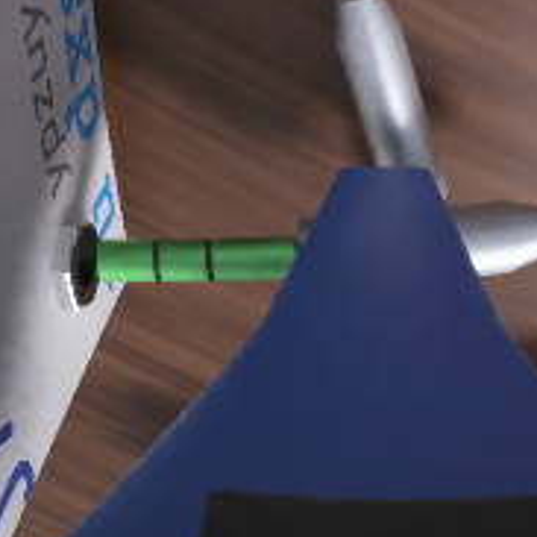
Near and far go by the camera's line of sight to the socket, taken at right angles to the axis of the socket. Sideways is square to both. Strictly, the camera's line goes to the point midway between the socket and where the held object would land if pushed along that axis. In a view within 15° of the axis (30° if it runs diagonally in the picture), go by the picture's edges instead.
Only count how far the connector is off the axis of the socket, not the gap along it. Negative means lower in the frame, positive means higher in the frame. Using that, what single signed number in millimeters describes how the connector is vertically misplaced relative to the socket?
+1.1 mm
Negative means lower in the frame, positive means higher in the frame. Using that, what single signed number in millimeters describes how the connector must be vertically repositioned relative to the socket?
-1.1 mm
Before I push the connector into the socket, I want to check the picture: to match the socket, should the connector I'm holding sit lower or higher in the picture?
lower
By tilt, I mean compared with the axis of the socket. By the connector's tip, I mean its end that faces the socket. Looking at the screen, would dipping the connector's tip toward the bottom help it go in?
No
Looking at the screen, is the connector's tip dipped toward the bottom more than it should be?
Yes
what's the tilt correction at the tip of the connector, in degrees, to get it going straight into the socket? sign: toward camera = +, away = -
-7.3°
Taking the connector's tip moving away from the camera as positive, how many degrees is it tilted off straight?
-7.3°
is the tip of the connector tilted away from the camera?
no
